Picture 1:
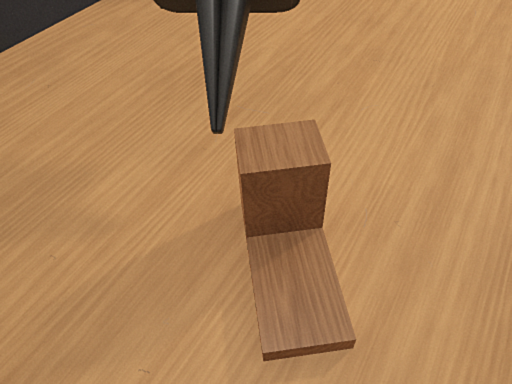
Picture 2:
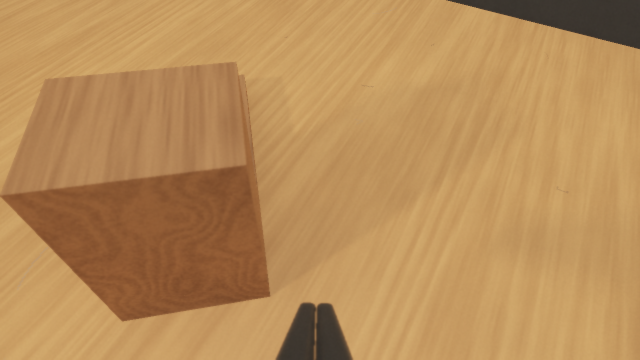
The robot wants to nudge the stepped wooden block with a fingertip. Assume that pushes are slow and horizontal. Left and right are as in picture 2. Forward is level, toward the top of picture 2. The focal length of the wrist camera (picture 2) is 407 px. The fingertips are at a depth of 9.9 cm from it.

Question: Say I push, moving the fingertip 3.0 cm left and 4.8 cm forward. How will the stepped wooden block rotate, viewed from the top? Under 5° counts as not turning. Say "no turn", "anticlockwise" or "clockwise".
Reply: anticlockwise

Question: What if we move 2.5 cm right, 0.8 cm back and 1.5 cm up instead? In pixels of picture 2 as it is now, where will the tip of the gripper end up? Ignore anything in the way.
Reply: (442, 327)

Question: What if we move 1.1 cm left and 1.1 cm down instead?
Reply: (274, 333)
